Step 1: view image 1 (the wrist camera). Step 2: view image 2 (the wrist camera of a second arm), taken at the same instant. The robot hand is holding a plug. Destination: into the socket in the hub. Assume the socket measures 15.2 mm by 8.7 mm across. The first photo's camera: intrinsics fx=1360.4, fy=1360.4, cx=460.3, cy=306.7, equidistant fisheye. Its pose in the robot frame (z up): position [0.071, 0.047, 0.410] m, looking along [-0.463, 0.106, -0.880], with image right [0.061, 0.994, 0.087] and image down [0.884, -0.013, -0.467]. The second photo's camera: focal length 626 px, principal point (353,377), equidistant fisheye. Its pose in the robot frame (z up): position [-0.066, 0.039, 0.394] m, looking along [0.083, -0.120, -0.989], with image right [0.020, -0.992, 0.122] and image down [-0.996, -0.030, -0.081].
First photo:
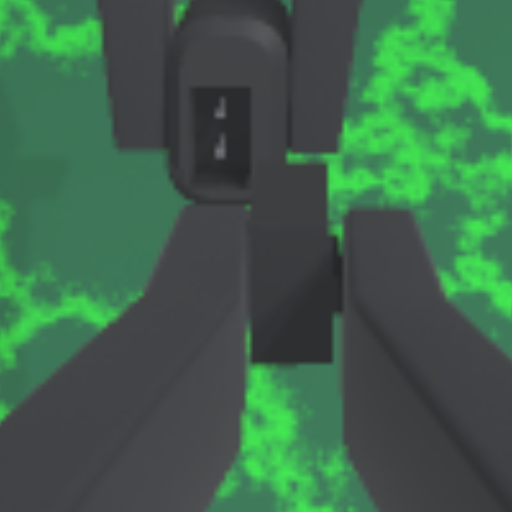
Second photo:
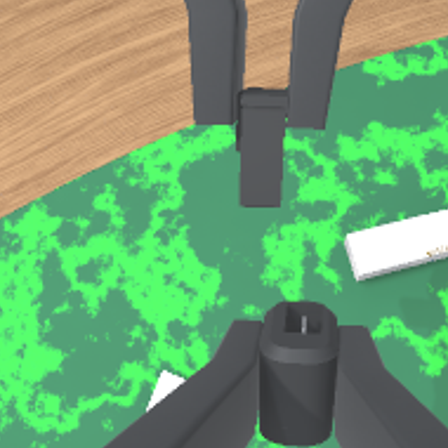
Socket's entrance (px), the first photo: (219,137)
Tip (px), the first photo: (292,217)
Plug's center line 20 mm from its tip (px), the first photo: (290,285)
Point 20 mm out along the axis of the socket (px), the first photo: (209,187)
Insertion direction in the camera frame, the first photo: [-0.10, -0.43, 0.90]
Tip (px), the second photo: (261,198)
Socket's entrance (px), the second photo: (304,317)
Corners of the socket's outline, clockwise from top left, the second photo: (287,303), (323,304), (323,334), (284,332)
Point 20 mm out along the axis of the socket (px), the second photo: (309,236)
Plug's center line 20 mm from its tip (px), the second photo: (265,106)
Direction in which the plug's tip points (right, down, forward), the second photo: [-0.09, 0.85, 0.52]
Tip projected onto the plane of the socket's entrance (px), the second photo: (258,314)
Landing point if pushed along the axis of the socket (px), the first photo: (295,144)

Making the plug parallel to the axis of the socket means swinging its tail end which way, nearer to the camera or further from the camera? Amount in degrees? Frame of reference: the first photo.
0 degrees

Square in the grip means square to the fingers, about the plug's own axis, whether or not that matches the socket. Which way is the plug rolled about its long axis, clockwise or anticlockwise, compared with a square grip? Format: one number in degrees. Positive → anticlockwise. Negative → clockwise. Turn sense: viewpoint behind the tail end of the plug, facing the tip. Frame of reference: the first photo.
+2
